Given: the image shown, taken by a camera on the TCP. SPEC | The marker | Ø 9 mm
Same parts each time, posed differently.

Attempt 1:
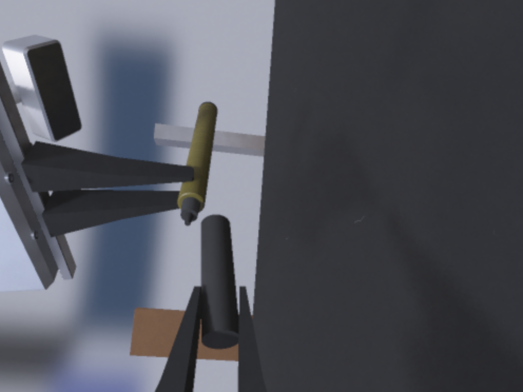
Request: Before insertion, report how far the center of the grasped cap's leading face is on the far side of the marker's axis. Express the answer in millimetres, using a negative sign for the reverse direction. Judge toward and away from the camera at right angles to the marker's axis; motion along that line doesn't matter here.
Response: -4.8
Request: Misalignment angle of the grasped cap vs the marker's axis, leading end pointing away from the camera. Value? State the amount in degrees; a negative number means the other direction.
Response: -2
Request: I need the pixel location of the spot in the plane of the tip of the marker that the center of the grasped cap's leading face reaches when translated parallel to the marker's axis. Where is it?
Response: [215, 219]

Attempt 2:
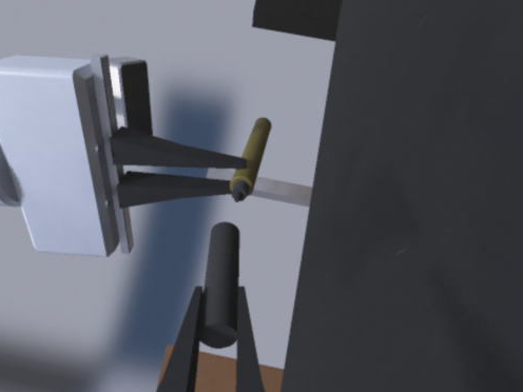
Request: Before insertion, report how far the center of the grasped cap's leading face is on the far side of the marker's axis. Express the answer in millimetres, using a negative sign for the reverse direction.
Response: -0.1
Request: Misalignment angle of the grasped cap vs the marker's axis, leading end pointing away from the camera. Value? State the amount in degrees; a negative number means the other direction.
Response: -1
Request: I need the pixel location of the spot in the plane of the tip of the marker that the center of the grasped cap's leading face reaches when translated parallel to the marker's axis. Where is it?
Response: [236, 199]

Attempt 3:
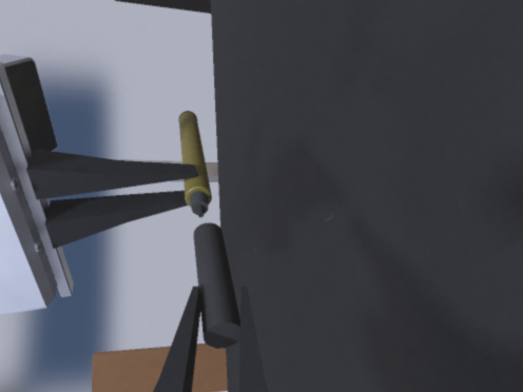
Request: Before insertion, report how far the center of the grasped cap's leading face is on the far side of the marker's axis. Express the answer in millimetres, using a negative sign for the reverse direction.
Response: +3.8
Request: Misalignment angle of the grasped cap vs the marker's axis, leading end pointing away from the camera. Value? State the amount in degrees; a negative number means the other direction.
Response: +1
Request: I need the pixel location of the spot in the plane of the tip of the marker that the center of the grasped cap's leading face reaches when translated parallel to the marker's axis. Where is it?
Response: [205, 221]

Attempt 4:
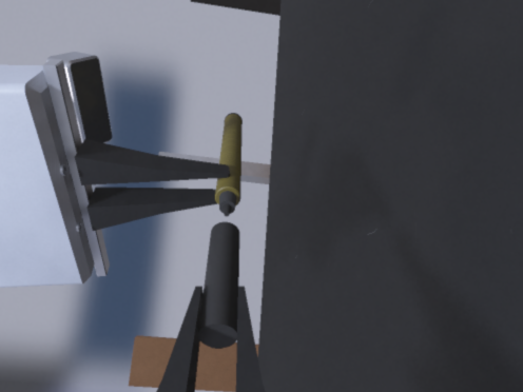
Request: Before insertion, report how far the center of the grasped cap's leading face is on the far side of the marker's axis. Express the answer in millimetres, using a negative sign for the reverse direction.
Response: 0.0
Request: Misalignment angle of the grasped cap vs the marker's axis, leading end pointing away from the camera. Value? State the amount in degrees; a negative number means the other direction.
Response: 0
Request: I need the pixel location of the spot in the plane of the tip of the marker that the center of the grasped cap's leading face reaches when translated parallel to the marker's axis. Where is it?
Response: [226, 214]

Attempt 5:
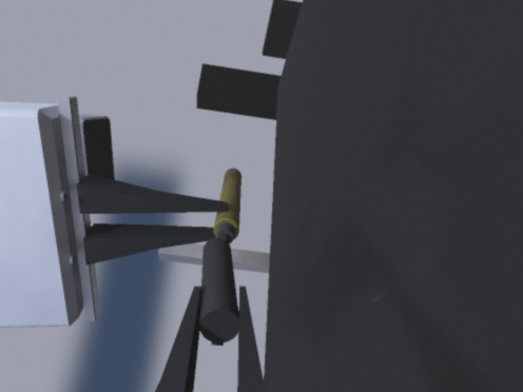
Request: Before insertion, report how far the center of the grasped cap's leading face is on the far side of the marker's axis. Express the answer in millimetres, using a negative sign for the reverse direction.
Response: +2.3
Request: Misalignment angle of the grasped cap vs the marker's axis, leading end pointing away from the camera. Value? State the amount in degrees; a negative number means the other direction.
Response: +1
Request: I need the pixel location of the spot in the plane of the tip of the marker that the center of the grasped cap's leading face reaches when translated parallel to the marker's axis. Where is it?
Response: [217, 246]

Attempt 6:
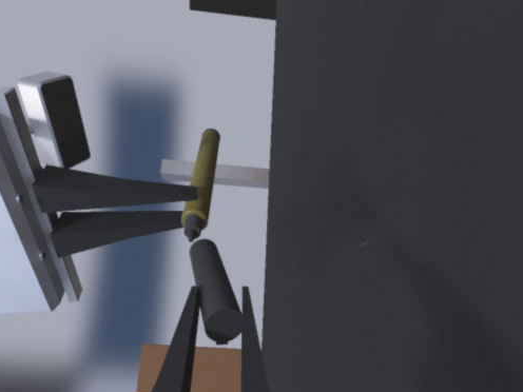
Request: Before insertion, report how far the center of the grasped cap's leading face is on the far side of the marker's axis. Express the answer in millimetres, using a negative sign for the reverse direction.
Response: +2.5
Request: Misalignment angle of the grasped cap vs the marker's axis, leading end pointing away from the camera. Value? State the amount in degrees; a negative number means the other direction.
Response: +16
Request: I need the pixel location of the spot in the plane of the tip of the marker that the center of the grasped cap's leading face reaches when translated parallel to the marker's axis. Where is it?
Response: [204, 246]

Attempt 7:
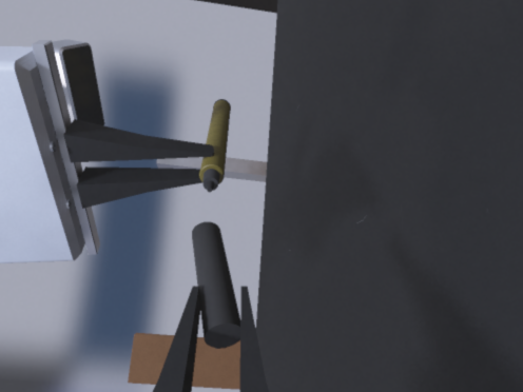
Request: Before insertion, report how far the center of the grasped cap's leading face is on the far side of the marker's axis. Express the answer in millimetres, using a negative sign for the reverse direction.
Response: +4.8
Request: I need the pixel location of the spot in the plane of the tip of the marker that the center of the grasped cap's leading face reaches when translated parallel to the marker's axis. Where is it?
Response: [211, 198]
